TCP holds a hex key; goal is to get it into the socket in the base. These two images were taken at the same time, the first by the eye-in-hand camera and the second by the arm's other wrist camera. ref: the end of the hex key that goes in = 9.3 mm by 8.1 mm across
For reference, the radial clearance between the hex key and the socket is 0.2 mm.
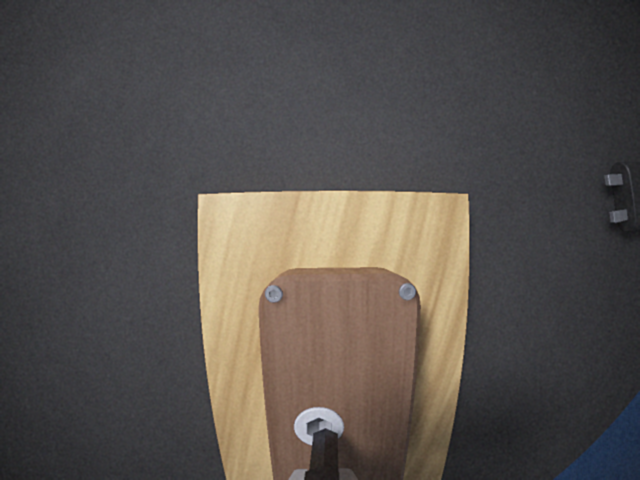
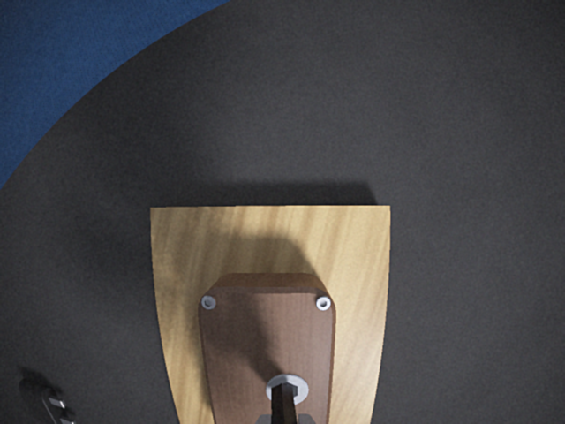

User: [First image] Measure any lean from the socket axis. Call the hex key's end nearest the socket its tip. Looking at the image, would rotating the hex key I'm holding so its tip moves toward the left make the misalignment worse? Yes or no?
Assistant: No

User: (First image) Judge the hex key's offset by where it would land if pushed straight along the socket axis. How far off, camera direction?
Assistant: 2 mm too far from the camera.

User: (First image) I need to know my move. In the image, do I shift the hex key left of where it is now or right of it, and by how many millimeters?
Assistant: Left of it, 2 mm
